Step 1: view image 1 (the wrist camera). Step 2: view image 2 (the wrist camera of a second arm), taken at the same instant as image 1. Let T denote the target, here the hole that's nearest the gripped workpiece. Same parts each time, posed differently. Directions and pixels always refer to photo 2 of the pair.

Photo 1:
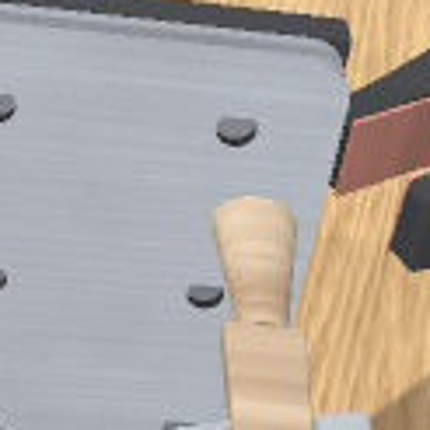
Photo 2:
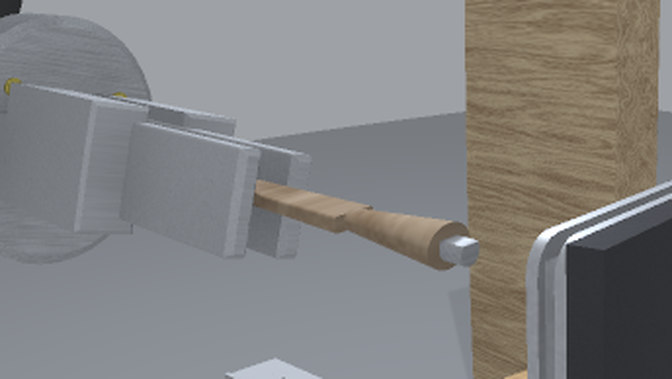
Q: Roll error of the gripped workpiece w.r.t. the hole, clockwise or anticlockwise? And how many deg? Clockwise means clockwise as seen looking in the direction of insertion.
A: 1 deg clockwise
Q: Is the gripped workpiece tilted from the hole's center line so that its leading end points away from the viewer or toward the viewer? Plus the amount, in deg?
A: 1 deg toward
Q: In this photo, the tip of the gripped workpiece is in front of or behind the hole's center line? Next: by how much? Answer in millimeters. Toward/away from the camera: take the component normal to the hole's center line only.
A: 1.0 mm in front
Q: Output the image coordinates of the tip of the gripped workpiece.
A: (470, 252)
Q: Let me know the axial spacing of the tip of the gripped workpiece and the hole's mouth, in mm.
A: 21.1

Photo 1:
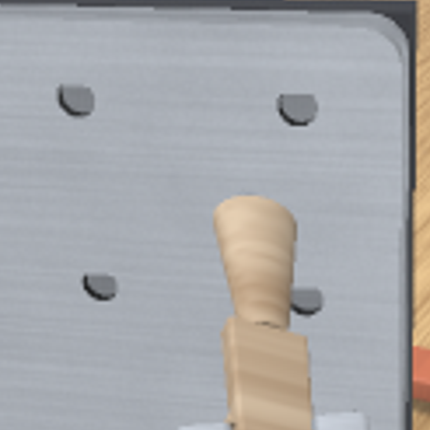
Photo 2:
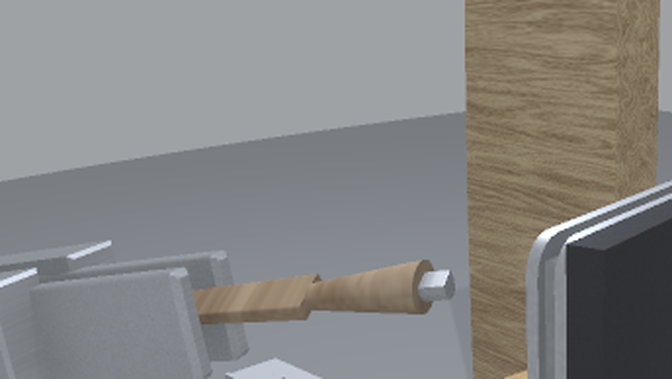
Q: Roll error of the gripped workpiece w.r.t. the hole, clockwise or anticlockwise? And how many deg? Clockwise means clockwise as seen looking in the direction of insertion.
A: 25 deg clockwise
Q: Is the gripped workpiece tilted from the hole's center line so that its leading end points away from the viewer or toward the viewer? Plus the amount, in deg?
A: 12 deg away
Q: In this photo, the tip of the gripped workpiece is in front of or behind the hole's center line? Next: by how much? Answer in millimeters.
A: 1.5 mm behind
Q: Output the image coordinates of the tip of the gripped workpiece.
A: (449, 284)
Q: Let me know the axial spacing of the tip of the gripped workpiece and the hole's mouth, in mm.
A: 26.1

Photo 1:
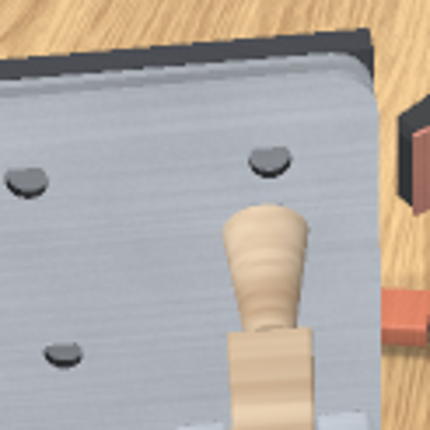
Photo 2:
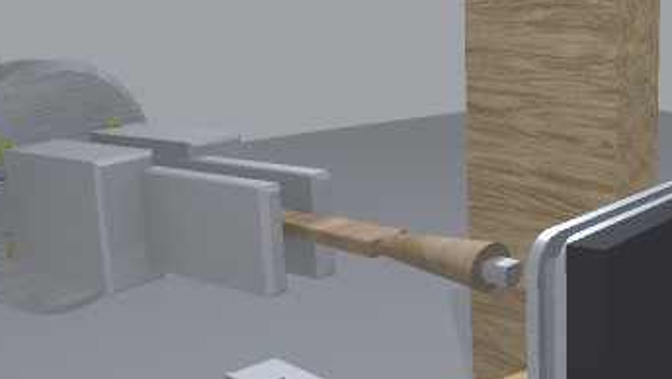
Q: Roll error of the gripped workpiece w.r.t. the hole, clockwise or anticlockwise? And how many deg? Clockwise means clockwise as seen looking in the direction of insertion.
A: 0 deg
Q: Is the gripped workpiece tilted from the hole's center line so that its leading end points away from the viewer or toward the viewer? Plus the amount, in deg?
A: 1 deg toward
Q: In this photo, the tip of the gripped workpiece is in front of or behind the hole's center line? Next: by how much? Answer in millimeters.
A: 1.3 mm behind
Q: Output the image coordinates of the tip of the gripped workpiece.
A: (513, 272)
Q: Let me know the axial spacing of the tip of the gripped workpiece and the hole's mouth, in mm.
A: 13.3

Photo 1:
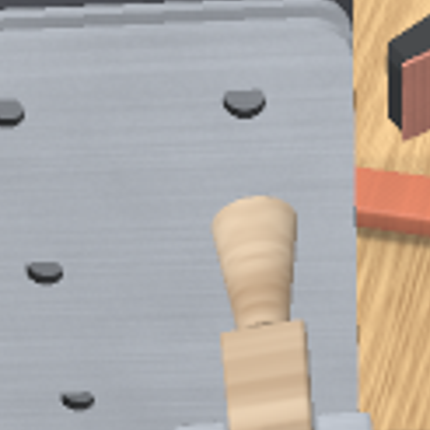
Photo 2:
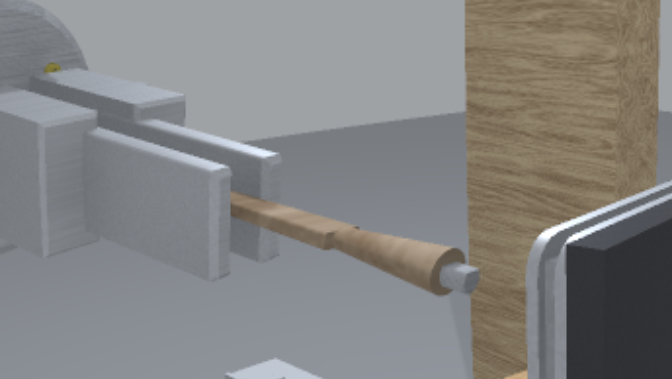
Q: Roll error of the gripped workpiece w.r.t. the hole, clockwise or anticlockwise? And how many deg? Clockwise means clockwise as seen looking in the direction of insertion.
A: 6 deg anticlockwise
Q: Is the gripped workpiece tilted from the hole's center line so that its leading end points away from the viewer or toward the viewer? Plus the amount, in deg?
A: 7 deg away
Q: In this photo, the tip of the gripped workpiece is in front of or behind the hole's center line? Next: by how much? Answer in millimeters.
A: 1.0 mm in front
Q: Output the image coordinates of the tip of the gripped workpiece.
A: (472, 279)
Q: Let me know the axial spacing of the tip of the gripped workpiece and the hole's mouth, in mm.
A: 19.8

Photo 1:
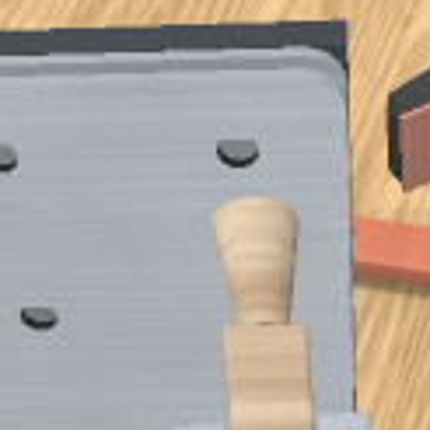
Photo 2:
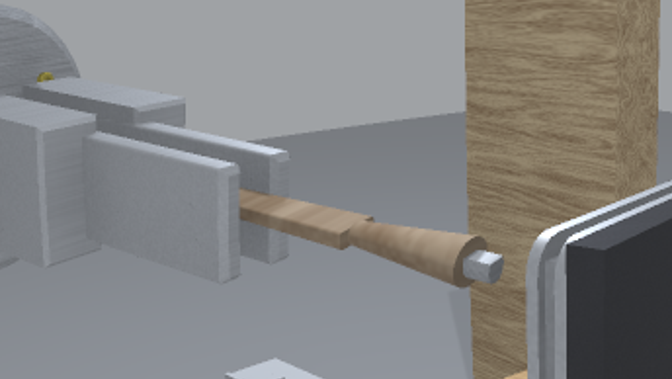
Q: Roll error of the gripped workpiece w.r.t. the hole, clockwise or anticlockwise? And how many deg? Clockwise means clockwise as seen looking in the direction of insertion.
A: 5 deg clockwise
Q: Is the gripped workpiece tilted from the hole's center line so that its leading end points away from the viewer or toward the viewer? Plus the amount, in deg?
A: 8 deg away
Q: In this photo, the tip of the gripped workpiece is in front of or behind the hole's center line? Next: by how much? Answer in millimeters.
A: 3.5 mm in front
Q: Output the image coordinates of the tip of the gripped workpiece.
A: (496, 268)
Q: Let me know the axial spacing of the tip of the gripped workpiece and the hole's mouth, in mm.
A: 13.7
